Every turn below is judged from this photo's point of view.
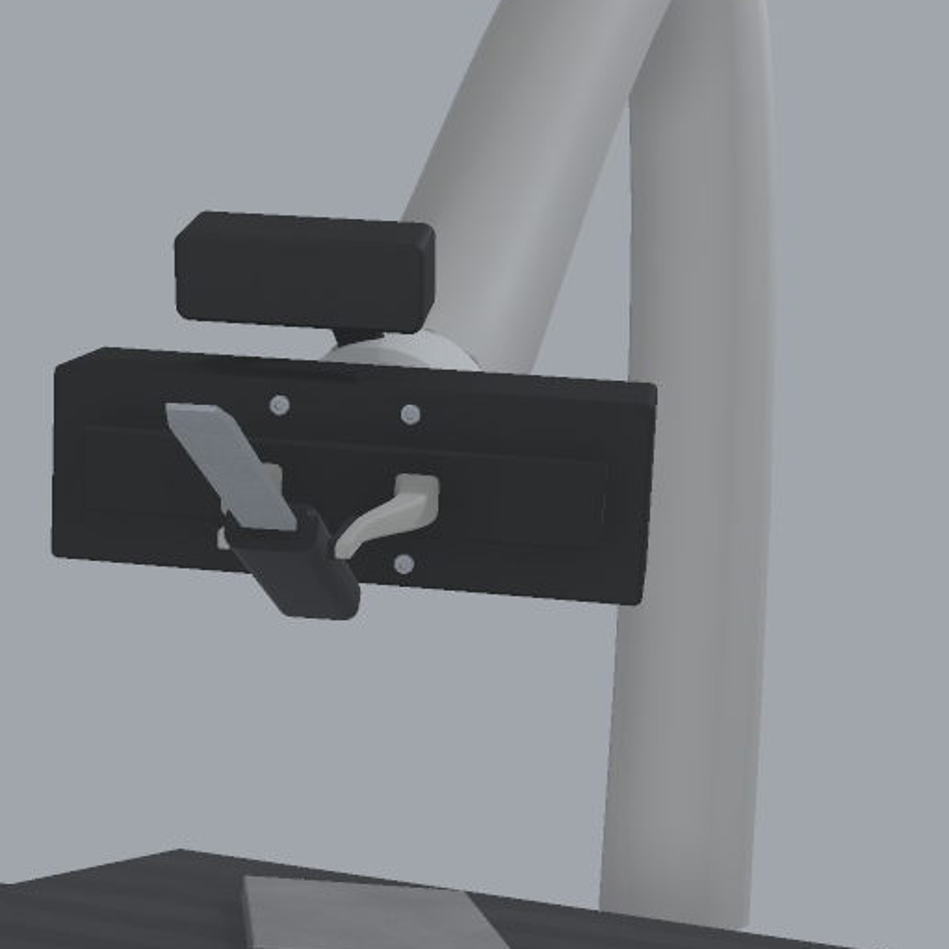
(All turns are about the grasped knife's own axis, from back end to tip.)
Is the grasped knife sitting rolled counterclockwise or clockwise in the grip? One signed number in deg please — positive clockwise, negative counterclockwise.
-1
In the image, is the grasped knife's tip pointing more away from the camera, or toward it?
Toward
